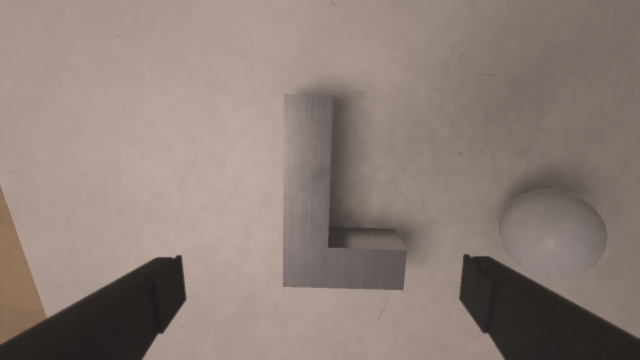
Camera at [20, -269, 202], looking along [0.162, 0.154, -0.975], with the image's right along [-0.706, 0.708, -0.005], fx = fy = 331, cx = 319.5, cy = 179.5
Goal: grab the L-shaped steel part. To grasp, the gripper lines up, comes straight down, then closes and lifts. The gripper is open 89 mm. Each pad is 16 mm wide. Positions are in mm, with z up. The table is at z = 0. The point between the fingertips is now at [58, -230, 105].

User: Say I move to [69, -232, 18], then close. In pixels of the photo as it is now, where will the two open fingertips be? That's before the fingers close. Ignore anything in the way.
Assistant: [230, 211] and [383, 211]

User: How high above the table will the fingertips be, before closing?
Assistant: 18 mm

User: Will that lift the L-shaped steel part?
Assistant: Yes

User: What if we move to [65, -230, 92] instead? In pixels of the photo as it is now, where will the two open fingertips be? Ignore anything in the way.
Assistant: [187, 272] and [430, 272]

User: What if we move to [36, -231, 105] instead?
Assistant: [226, 229] and [512, 228]
